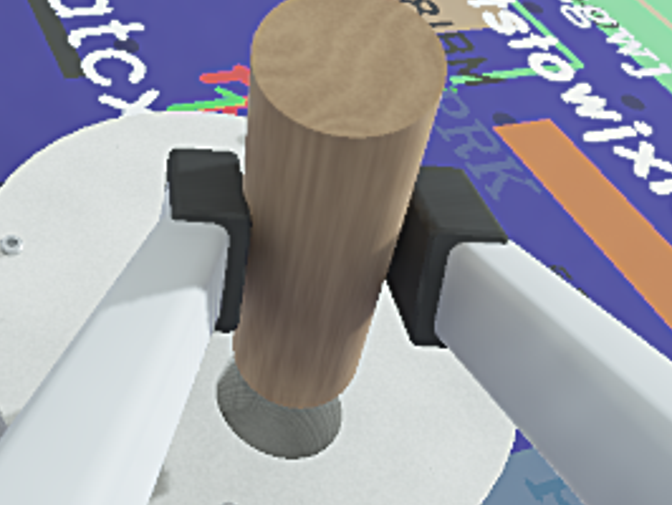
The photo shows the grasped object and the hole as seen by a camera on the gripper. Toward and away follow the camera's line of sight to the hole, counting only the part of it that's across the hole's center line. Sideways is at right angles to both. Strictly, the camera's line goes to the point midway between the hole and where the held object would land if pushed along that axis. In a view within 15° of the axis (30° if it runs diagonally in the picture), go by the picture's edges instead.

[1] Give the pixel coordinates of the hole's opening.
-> (278, 399)
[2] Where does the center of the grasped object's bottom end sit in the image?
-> (295, 346)
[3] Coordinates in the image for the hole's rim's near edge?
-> (257, 450)
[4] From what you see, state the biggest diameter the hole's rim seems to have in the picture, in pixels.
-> 134 px
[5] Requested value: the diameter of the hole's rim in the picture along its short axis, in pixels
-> 104 px
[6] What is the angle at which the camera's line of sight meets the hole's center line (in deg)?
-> 38°
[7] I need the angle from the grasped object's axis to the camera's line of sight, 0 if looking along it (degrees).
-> 24°
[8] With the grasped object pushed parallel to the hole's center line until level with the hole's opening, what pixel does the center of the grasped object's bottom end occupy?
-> (273, 398)
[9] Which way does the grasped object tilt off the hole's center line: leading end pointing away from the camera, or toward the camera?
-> Away
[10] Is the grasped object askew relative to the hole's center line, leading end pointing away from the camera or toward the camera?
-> Away
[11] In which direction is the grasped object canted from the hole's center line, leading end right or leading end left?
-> Right
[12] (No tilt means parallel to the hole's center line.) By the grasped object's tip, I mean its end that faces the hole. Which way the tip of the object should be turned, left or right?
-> It should be turned to the left.
